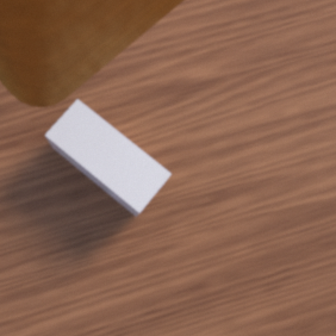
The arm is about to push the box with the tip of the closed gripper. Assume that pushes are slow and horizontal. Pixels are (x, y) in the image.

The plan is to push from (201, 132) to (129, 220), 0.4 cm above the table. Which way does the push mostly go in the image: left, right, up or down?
down

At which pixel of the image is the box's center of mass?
(108, 159)

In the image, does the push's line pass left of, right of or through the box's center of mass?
Right of it

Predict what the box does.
It slides, and turns clockwise by about 55° (seen from above).
